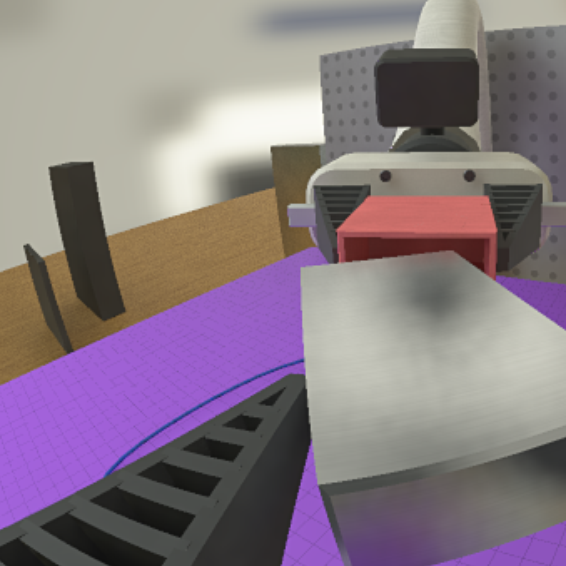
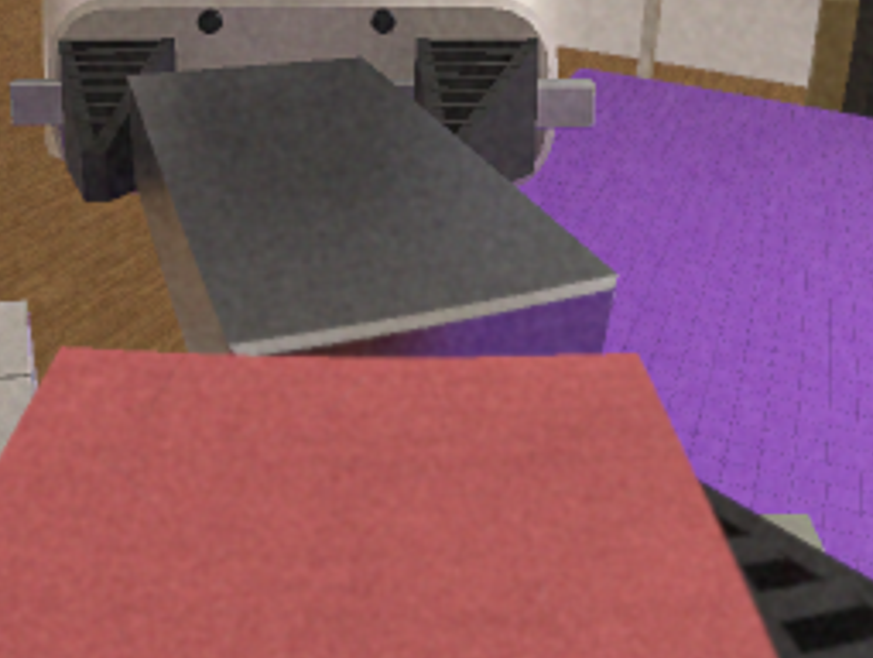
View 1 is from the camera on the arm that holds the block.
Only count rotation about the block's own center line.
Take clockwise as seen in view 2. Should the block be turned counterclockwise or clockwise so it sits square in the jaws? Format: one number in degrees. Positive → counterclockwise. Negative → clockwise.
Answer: 2
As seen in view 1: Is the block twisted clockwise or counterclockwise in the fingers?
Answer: counterclockwise
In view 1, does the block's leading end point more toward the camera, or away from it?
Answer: away
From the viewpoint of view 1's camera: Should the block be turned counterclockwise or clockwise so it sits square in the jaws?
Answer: clockwise
